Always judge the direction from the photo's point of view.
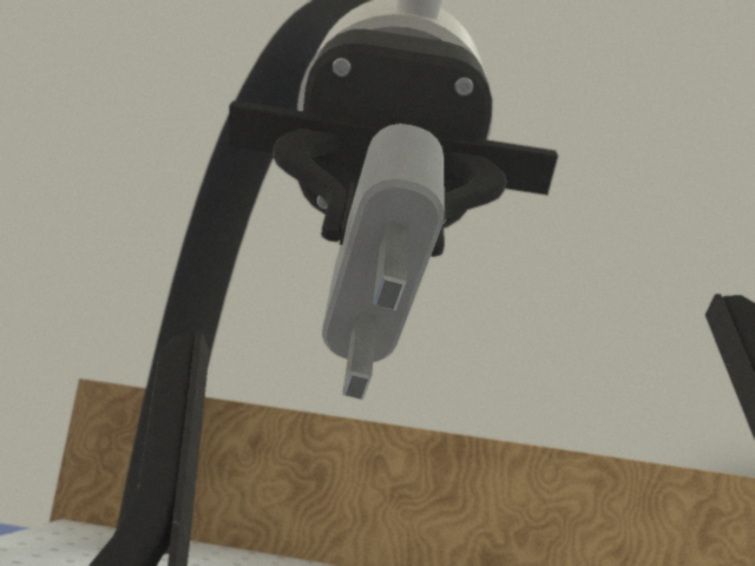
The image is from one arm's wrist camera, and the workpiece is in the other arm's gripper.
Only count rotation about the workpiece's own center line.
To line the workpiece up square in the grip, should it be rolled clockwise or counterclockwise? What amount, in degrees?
Counterclockwise, 7°
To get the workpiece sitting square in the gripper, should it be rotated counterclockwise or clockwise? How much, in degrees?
Counterclockwise, 7°
